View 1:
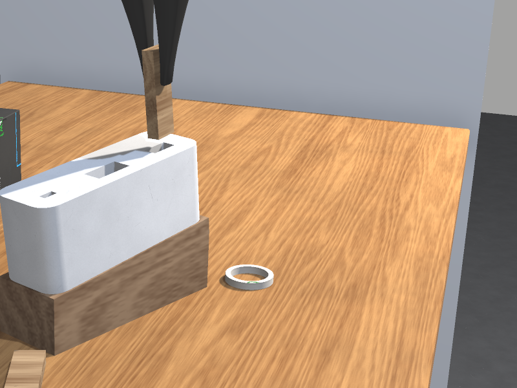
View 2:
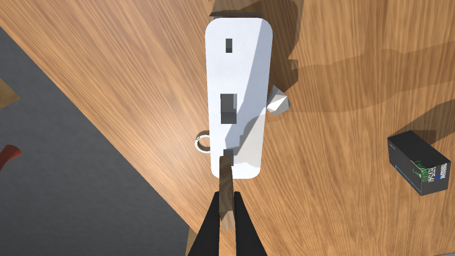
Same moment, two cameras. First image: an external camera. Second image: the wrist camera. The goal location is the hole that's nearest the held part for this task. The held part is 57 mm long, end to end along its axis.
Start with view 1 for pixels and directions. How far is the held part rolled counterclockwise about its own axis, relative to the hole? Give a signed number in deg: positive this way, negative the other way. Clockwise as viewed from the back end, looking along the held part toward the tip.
8.4

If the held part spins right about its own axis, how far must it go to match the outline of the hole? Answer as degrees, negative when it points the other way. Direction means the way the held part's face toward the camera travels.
-8.4

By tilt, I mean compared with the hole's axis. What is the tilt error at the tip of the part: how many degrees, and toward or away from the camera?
1.8° toward the camera

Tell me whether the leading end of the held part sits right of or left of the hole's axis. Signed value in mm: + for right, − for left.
1

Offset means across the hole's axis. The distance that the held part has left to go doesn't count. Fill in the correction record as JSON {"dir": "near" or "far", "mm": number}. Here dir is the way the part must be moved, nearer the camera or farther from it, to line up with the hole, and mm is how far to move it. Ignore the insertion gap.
{"dir": "far", "mm": 2}

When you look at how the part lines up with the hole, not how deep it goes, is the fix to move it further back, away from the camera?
Yes

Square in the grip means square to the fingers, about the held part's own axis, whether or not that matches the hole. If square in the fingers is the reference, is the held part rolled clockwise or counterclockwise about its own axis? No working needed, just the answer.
Counterclockwise
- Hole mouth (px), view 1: [159, 147]
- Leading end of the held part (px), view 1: [161, 135]
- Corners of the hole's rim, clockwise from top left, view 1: [144, 150], [163, 142], [174, 145], [155, 153]
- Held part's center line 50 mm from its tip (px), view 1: [156, 58]
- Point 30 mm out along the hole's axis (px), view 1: [157, 103]
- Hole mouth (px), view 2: [228, 157]
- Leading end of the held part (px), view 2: [225, 163]
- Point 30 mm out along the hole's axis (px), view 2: [228, 180]
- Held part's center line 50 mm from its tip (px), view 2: [227, 211]
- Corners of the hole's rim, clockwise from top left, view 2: [223, 149], [233, 149], [233, 166], [223, 166]
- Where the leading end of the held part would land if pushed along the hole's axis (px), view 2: [226, 157]
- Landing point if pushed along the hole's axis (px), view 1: [161, 148]

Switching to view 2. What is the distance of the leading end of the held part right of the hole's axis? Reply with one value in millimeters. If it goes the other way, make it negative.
-2

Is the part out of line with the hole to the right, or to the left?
left
